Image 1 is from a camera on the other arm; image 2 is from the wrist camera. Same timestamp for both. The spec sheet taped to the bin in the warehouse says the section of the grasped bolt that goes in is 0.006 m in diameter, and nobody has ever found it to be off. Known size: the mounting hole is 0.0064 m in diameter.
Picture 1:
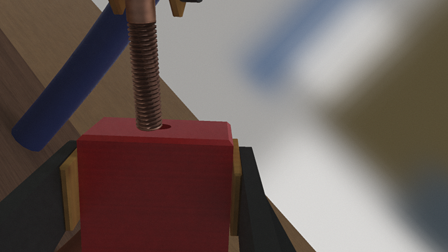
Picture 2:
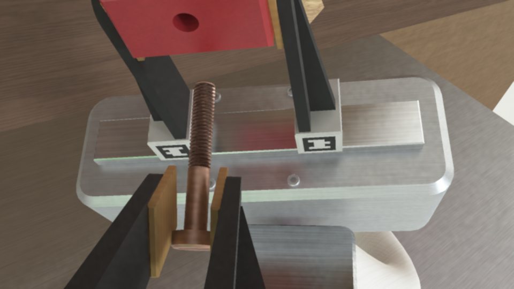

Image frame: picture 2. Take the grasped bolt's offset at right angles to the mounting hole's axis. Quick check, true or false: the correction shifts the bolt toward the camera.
True

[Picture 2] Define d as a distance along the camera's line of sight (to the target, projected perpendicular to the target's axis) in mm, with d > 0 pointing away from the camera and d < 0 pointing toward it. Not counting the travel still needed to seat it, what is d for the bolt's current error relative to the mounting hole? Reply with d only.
17.7

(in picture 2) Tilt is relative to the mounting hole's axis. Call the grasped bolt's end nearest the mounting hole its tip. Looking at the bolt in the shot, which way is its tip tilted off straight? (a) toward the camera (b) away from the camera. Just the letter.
a

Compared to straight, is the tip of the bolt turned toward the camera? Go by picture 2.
Yes

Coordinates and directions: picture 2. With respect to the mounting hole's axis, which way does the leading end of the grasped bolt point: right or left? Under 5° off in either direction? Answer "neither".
neither

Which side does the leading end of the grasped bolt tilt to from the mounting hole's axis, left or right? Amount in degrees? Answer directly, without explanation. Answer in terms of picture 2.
left, 2.2°
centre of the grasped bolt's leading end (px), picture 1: x=149, y=125
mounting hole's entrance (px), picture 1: x=159, y=126
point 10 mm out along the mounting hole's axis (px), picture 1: x=159, y=89
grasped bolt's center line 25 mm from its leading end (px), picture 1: x=140, y=12
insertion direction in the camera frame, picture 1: [-0.04, 0.97, 0.25]
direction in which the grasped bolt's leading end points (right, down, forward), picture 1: [-0.01, 0.89, 0.45]
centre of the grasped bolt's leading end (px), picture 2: x=204, y=85
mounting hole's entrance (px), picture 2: x=185, y=22
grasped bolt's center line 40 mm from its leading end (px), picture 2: x=195, y=234
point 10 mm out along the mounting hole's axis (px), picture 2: x=181, y=55
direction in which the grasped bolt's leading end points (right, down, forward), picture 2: [0.03, -0.96, 0.28]
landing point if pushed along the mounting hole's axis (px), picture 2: x=206, y=71
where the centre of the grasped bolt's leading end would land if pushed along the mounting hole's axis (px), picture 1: x=149, y=146

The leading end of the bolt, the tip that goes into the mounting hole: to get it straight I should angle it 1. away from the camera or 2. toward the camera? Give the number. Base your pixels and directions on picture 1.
2

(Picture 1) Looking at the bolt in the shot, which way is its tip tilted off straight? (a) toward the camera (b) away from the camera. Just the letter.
b
